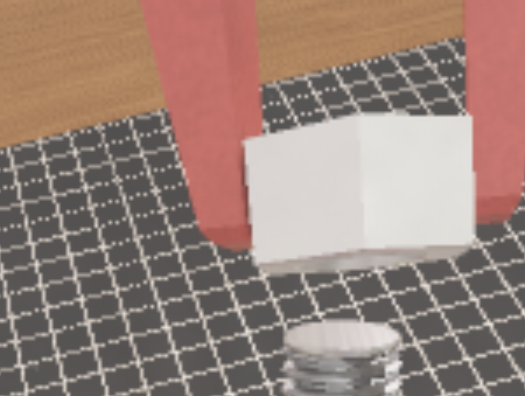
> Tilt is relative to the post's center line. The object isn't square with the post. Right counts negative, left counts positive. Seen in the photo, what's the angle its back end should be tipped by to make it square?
-5°
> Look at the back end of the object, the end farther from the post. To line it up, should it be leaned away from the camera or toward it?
Toward it
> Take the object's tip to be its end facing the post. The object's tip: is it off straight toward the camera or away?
Toward, by 14°.
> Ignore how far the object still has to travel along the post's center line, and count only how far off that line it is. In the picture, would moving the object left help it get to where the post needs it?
Yes
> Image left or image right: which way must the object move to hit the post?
Image left
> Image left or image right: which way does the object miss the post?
Image right
